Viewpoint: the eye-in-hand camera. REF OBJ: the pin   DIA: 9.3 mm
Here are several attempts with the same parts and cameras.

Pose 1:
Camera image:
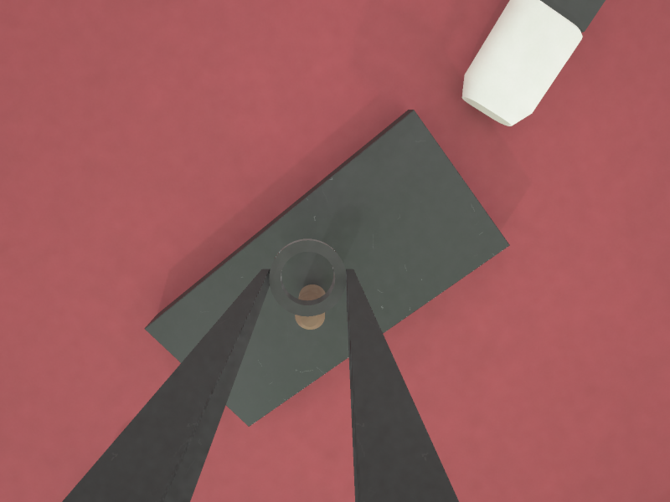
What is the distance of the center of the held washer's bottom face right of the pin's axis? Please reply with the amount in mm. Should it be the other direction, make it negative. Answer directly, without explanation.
-2.6

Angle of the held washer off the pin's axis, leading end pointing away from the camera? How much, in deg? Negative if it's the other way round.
+13

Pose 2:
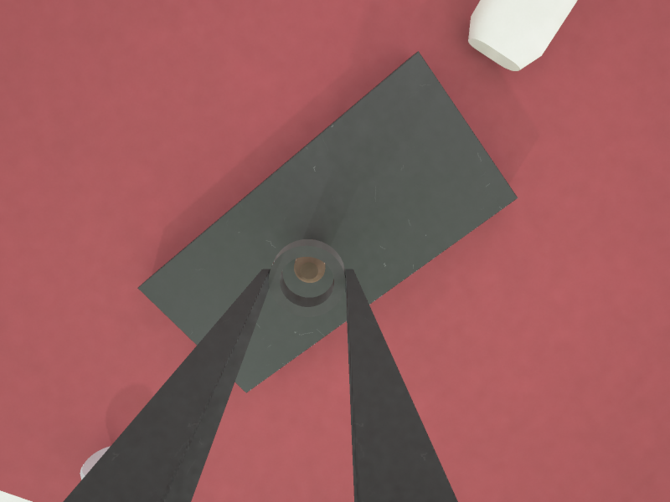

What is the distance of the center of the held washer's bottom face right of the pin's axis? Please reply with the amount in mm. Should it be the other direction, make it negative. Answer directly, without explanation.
0.0

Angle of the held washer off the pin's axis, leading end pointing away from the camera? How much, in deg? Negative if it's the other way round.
0

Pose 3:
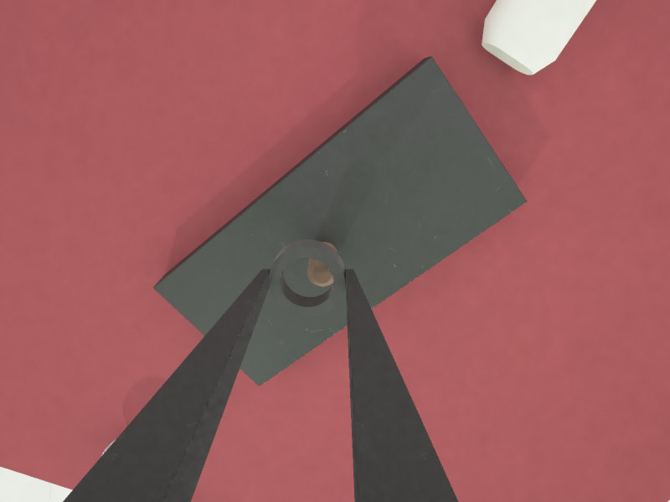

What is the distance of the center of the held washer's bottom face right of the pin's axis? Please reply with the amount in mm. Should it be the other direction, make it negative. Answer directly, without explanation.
-3.9

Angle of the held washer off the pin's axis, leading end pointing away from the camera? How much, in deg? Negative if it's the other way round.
+1

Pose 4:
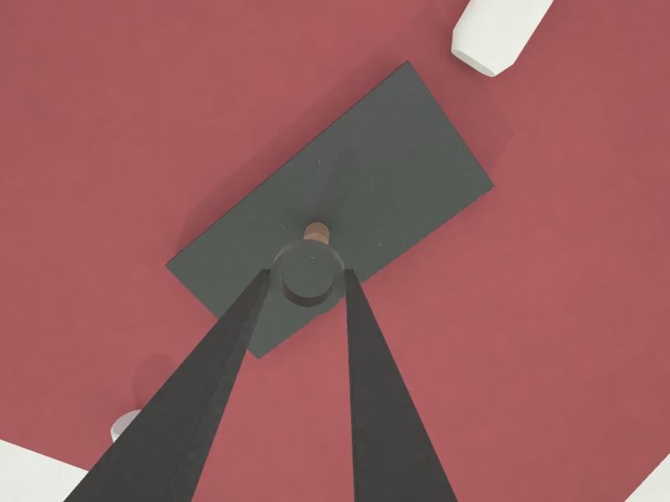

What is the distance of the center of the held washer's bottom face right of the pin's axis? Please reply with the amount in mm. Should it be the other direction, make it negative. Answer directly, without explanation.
-0.5

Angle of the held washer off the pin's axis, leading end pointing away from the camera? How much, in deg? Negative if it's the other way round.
0

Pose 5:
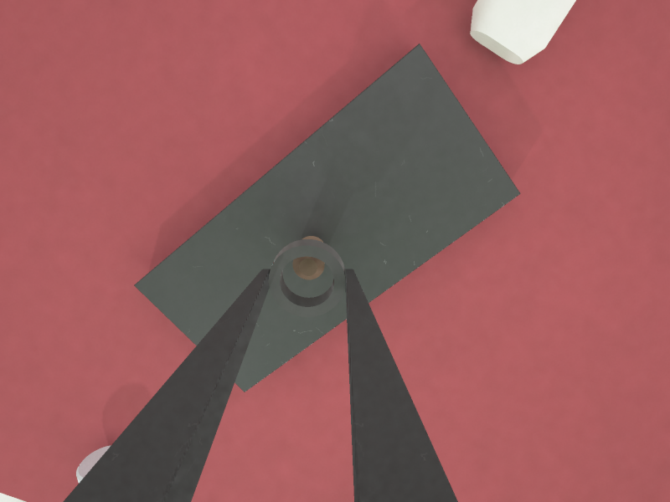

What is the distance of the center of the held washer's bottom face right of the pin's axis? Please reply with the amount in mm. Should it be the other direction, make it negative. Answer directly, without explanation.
+0.5

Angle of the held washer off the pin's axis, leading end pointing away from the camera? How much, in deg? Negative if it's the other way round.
0

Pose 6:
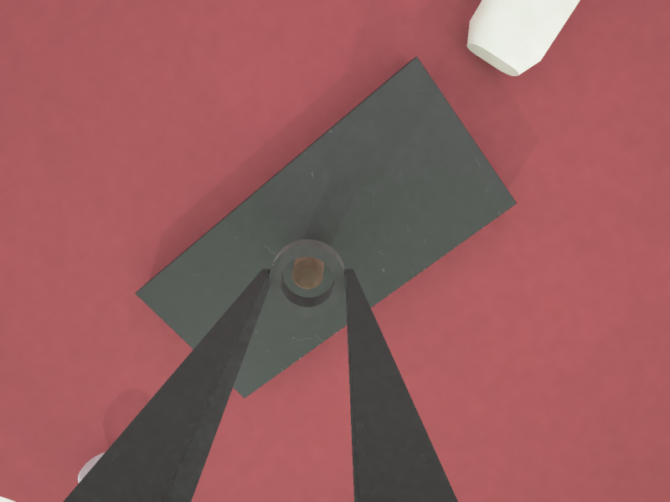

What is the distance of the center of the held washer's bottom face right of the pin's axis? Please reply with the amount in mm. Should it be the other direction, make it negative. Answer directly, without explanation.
+0.3

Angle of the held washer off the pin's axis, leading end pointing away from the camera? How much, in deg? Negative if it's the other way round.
0
